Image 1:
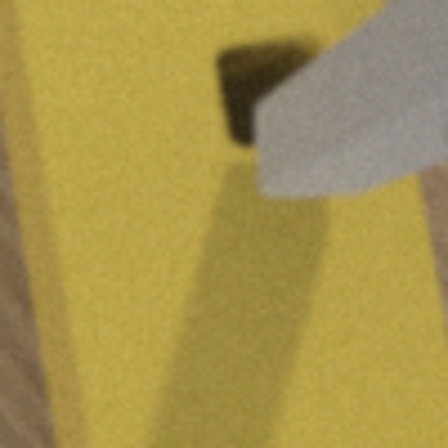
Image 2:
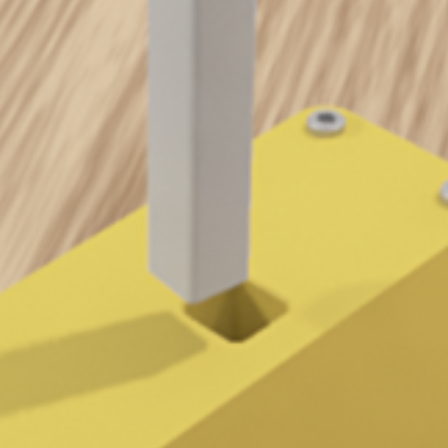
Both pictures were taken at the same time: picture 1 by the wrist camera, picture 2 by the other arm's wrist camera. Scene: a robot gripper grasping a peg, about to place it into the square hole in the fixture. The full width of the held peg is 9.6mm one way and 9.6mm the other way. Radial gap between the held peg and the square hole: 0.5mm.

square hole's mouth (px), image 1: [276, 90]
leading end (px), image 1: [309, 147]
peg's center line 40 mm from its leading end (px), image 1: [426, 82]
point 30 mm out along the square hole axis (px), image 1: [355, 54]
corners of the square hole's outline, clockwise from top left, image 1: [213, 49], [322, 31], [341, 133], [231, 149]
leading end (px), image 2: [198, 272]
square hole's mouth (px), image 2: [235, 306]
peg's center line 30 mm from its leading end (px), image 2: [201, 62]
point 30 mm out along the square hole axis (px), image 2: [234, 112]
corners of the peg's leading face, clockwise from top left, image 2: [144, 267], [205, 241], [253, 277], [190, 305]
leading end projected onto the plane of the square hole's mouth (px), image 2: [199, 330]
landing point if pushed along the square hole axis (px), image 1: [287, 153]
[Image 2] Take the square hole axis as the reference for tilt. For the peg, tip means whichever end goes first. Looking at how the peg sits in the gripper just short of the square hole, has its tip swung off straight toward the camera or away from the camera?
Its tip has swung 3° toward the camera.
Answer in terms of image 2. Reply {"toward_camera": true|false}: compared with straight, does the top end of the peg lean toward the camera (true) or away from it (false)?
{"toward_camera": false}
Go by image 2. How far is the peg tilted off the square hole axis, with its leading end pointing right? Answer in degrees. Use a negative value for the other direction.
-1
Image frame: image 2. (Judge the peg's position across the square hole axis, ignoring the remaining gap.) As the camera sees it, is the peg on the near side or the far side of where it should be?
the near side
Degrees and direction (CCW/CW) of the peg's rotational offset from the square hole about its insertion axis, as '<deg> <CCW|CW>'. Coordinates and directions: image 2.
8 CW
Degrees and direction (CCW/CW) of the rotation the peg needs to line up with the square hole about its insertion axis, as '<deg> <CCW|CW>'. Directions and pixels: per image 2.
8 CCW
